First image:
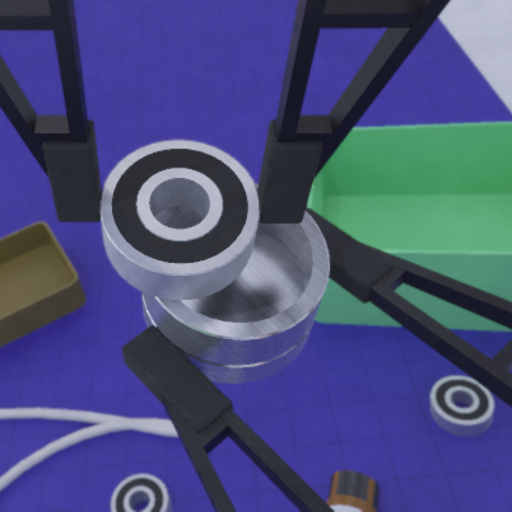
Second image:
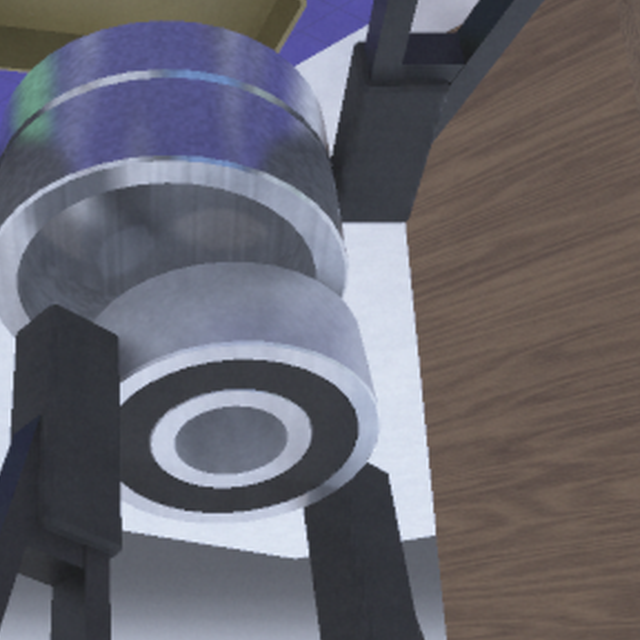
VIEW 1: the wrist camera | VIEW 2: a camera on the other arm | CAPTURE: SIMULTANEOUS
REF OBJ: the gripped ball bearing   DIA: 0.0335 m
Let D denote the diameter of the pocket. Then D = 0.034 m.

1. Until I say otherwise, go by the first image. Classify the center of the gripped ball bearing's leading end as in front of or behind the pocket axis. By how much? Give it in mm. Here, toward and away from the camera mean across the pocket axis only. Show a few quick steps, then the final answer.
The first image: leading end at [178, 230], pocket at [234, 252]
The second image: leading end at [220, 359], pocket at [165, 287]
Let g be the gap along the axis, d the offset away from the first image's camera, and s the offset to the right in the first image
s ≈ -12.6 mm
In the first image it looks 2.7 mm out along the axis: 0.54 g + 0.84 d + 0.06 s = 2.7
In the second image it looks 8.7 mm out along the axis: 0.77 g + 0.42 d - 0.48 s = 8.7
Solving: g = 1.8 mm, d = 2.9 mm
Answer: 2.9 mm behind
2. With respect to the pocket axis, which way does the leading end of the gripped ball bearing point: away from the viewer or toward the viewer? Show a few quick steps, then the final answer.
If it were straight, the gripped ball bearing would be seen about 34° from end-on
It's seen about 30° from end-on
Its back end leans 34 - 30 = 4° toward the viewer, so its leading end points away from the viewer
Answer: away
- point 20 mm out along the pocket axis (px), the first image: [242, 198]
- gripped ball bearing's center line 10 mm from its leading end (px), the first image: [179, 207]
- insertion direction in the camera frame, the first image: [0.03, 0.63, 0.78]
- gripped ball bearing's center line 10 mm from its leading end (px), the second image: [229, 429]
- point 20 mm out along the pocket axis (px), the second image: [170, 438]
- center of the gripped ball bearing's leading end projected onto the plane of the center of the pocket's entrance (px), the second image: [219, 347]
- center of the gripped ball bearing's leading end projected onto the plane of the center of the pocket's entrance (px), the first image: [178, 235]
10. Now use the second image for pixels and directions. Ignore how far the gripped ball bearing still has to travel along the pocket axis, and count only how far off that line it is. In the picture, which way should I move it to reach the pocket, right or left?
left
